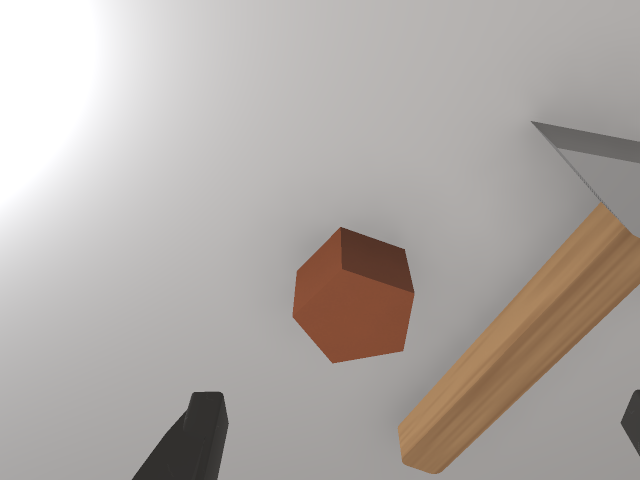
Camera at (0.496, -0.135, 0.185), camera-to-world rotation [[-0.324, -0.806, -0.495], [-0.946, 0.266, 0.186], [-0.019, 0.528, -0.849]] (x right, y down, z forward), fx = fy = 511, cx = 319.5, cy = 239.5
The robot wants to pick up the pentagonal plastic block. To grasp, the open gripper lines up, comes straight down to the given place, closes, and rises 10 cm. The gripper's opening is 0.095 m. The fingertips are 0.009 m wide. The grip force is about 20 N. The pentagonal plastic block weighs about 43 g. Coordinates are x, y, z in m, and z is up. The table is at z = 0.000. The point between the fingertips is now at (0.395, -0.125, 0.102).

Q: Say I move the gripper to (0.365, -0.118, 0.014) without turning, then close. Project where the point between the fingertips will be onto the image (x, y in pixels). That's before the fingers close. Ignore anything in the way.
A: (390, 287)

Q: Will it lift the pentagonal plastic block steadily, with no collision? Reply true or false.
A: true

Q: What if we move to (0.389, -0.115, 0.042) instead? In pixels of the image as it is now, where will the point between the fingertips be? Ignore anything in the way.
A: (372, 285)

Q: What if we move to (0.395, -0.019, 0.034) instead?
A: (130, 322)
